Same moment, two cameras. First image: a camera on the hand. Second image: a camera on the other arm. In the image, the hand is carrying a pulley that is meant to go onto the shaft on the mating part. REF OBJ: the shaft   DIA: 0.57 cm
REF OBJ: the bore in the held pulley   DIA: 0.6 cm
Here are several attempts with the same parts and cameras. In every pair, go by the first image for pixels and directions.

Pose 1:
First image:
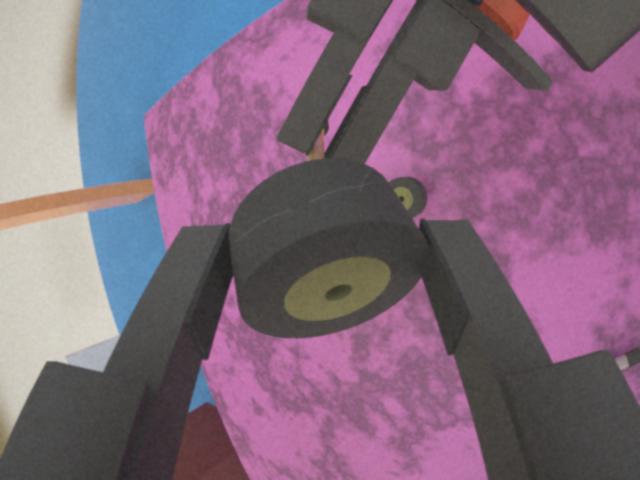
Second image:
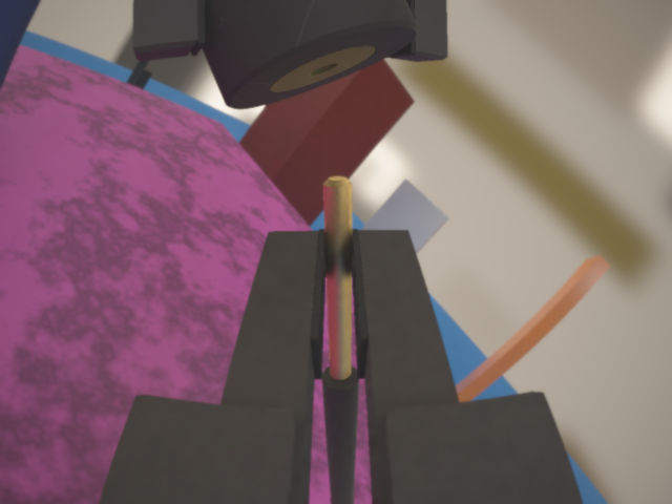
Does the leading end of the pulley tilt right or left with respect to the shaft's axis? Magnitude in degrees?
Left, 16°
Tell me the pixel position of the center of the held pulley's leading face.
(314, 228)
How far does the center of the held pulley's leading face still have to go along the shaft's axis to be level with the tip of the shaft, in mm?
21.8 mm

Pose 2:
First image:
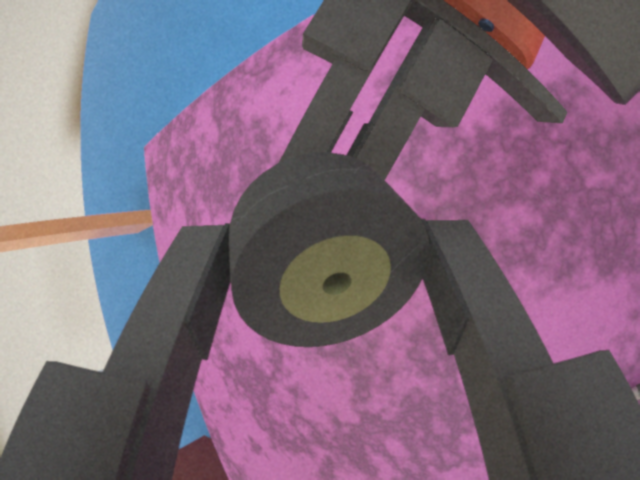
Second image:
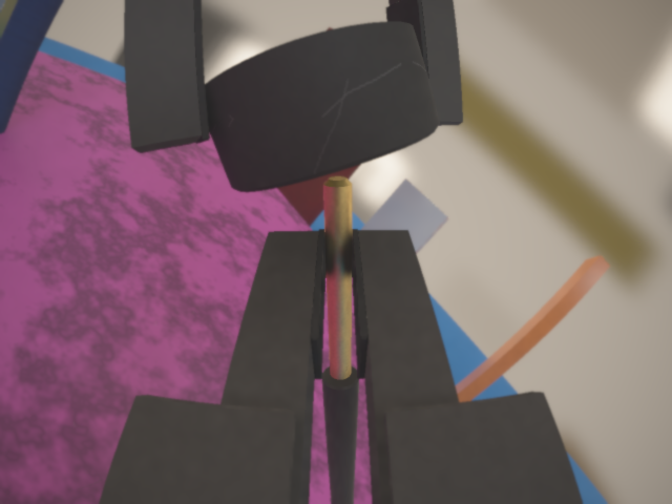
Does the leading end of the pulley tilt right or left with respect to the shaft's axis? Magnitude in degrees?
Left, 15°
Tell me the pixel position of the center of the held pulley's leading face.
(314, 231)
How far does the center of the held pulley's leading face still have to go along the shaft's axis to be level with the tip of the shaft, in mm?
5.6 mm

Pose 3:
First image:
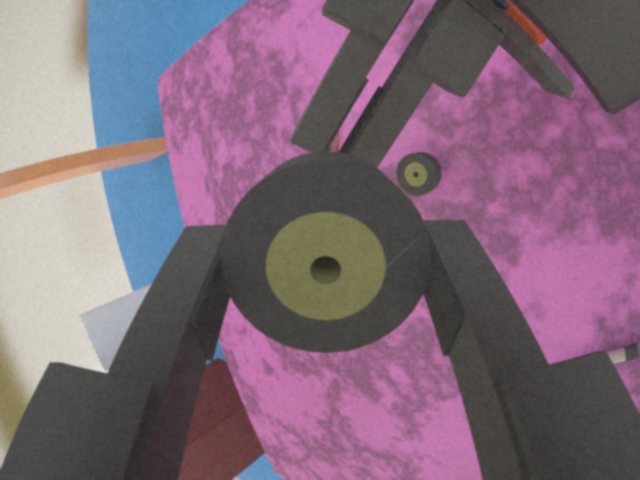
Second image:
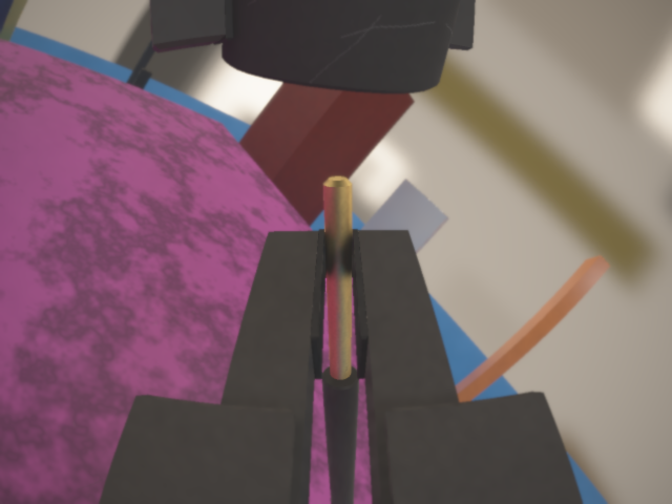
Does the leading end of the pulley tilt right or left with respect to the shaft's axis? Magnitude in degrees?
Left, 1°
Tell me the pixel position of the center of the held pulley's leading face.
(326, 236)
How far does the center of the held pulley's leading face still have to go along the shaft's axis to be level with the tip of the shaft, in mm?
23.4 mm
